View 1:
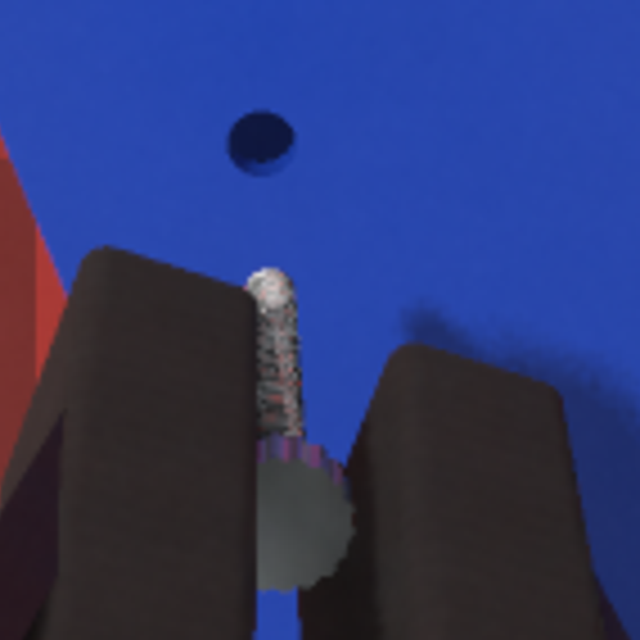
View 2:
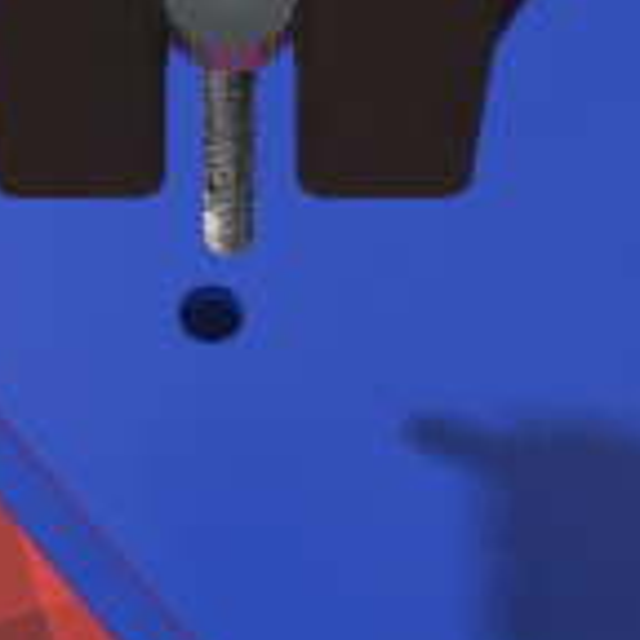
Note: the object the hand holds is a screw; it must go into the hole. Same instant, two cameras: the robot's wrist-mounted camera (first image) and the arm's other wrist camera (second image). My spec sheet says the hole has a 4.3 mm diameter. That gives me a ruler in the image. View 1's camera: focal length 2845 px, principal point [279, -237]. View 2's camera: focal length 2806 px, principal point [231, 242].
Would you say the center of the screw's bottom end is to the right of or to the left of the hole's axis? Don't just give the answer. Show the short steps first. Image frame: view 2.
Tip at [229, 236], hole at [211, 313]
Gap along the axis ≈ 15.3 mm
Pushed straight in, it lands at [228, 349]
Its miss has a component of 17.4 px to the right
Scale that way ≈ 15.47 px/mm
Offset = 17.4 / 15.47 = 1.1 mm
=> Right
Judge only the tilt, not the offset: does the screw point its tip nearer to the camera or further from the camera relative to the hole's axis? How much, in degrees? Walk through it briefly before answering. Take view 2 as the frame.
If it were straight, the screw would be seen about 29° from end-on
It's seen about 29° from end-on
Its rear end leans 29 - 29 = 0°
=> 0°
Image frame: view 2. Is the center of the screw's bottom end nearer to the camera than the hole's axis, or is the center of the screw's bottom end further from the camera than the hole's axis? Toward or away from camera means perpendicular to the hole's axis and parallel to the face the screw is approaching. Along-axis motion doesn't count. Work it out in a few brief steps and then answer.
View 2: tip at [229, 236], hole at [211, 313]
View 1: tip at [270, 291], hole at [261, 144]
Let g be the gap along the axis, d the offset away from view 2's camera, and s the offset to the right in view 2
s ≈ 1.1 mm
In view 2 it looks 4.6 mm out along the axis: 0.46 g + 0.89 d - 0.01 s = 4.6
In view 1 it looks 8.3 mm out along the axis: 0.37 g - 0.87 d + 0.33 s = 8.3
Solving: g = 15.2 mm, d = -2.7 mm
=> Nearer
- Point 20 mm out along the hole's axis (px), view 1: [267, 280]
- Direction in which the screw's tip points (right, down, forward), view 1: [-0.02, -0.25, 0.97]
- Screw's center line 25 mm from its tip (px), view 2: [229, 6]
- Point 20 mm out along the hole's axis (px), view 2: [209, 159]
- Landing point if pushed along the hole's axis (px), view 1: [265, 186]
